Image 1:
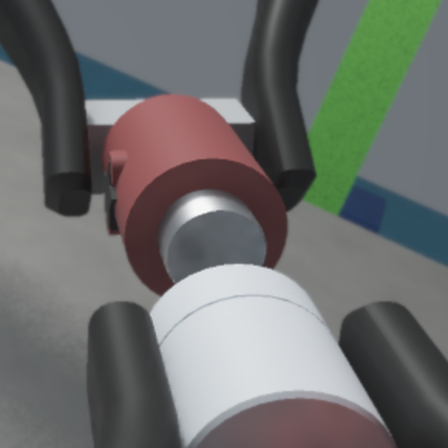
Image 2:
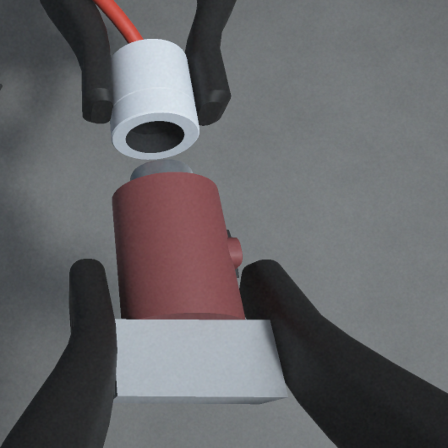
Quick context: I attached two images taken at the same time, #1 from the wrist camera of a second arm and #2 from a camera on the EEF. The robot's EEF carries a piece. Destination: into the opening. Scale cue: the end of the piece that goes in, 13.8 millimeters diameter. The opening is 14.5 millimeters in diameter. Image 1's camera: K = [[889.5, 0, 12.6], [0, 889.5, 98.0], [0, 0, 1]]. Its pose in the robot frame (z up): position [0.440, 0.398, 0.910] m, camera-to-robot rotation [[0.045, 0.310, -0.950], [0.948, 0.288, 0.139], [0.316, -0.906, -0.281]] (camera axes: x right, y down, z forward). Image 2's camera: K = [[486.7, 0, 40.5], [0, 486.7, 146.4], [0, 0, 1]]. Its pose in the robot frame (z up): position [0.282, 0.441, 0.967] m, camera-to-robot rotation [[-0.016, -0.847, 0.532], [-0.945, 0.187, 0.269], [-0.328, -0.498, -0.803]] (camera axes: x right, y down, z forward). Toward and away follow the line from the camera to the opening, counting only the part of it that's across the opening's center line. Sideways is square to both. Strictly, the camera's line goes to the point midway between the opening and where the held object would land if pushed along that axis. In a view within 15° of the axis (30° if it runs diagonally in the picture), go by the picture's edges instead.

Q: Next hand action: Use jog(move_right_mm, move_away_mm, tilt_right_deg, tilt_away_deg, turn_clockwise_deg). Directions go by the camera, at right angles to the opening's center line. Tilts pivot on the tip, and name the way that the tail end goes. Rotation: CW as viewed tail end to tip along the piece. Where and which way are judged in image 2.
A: jog(-0.4, 4.7, -1, -1, 0)
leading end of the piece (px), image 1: (216, 255)
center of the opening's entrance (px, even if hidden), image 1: (230, 342)
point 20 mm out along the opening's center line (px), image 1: (197, 260)
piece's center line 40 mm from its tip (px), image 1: (161, 144)
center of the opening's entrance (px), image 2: (154, 137)
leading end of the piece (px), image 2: (160, 174)
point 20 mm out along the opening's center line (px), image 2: (163, 210)
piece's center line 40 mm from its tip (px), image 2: (187, 363)
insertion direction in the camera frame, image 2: [0.03, -0.84, 0.54]
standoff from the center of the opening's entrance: 13.1 mm
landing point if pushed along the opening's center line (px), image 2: (154, 127)
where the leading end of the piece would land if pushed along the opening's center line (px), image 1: (240, 309)
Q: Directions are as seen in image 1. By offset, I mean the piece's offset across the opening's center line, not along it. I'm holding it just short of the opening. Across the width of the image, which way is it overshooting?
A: To the right.
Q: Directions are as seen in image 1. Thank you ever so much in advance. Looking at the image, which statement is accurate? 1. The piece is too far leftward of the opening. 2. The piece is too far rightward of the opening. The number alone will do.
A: 2
